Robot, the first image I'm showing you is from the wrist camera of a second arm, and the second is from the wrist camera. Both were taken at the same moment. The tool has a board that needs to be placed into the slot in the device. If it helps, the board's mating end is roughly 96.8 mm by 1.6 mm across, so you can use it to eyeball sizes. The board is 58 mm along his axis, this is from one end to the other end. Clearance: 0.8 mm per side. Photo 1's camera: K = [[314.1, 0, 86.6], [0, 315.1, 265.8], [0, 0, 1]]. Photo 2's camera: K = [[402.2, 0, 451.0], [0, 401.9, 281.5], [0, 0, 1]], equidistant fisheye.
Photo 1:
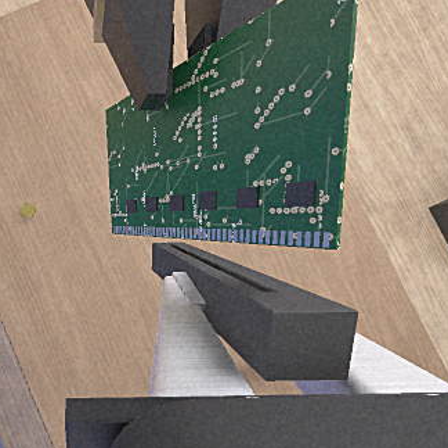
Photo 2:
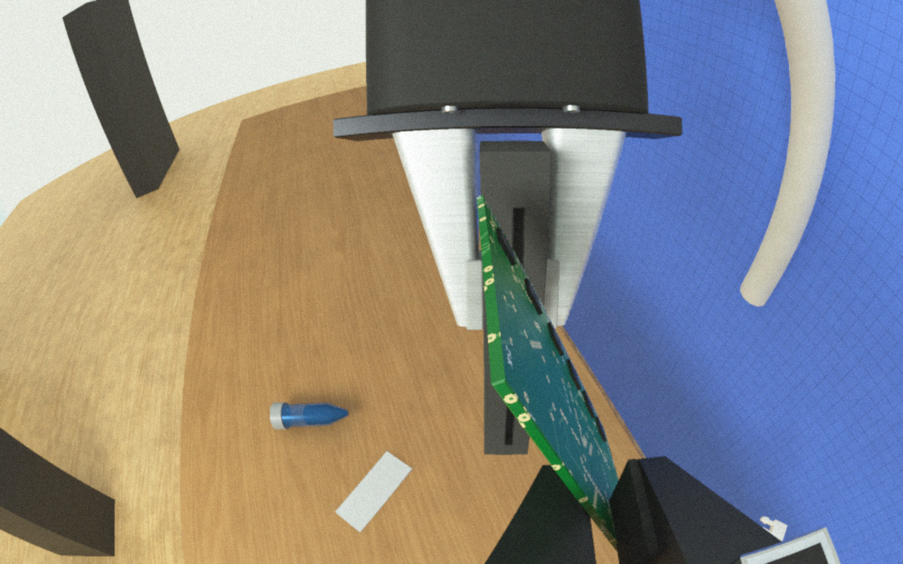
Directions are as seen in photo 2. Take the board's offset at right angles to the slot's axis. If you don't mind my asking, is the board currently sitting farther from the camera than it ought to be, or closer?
closer
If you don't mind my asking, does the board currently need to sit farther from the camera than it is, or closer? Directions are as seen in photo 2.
farther
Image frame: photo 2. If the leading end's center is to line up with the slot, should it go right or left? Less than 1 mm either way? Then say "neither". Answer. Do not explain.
Left
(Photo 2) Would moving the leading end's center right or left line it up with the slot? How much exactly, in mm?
13.7 mm left
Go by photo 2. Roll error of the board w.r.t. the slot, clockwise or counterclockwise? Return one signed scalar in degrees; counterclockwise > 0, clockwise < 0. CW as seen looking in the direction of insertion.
27
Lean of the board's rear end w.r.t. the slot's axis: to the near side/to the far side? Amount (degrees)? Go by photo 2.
1 degree to the far side
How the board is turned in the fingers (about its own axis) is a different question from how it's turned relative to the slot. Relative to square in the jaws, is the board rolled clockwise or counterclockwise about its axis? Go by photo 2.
Counterclockwise
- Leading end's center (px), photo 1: (183, 238)
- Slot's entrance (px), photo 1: (200, 258)
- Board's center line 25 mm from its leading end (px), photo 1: (182, 167)
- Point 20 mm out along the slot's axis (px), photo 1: (203, 208)
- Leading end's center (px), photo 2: (558, 341)
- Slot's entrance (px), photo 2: (514, 355)
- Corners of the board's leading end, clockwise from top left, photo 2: (481, 206), (487, 203), (602, 424), (598, 426)
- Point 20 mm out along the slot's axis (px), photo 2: (517, 400)
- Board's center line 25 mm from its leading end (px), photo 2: (576, 407)
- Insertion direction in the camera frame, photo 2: [0.08, -0.50, 0.86]
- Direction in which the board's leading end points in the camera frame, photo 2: [0.03, -0.52, 0.86]
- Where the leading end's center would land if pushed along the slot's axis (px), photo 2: (554, 321)
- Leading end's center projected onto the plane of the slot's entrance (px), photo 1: (182, 265)
